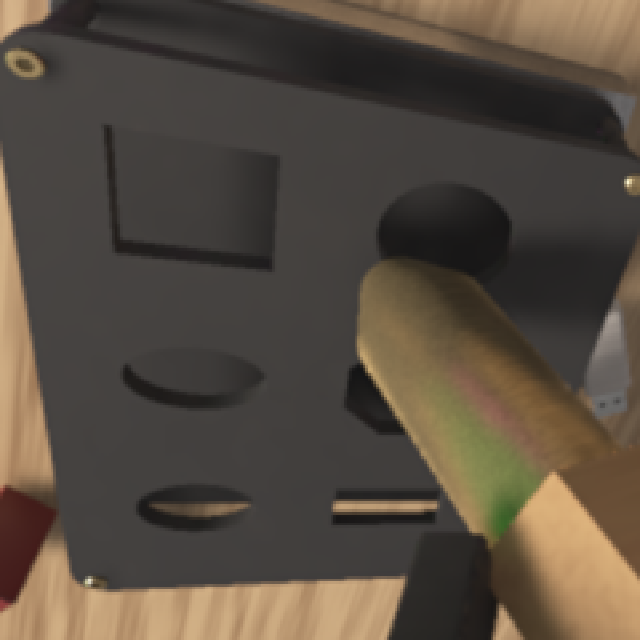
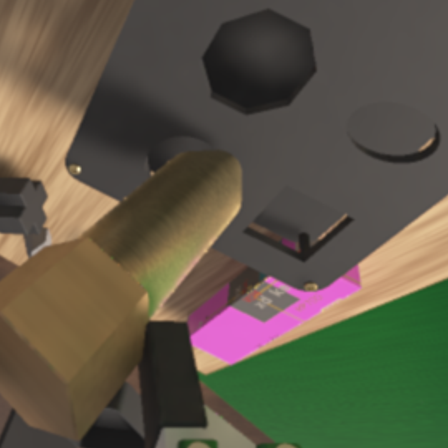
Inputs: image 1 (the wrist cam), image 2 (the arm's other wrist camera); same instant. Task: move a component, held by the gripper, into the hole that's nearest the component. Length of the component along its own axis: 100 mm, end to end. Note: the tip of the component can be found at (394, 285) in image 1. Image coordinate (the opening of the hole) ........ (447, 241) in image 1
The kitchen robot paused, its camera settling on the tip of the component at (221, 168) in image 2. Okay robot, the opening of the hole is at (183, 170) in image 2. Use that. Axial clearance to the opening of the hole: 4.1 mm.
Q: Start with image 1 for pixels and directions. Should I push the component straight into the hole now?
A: No. Swing the component's tail end 22° to the left, pivoting on its tip. Move the component 11 mm to the right and 8 mm nearer to the camera. Then slide it straight in.

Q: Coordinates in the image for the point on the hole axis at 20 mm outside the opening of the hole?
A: (453, 297)

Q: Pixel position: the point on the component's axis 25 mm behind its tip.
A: (445, 352)

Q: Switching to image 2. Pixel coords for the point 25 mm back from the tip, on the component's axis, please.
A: (187, 202)

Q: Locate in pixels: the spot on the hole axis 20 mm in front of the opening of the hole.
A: (176, 203)

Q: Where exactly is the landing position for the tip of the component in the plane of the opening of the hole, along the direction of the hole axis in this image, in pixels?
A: (221, 161)

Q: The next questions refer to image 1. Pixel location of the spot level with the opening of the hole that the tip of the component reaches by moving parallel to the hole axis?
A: (394, 274)
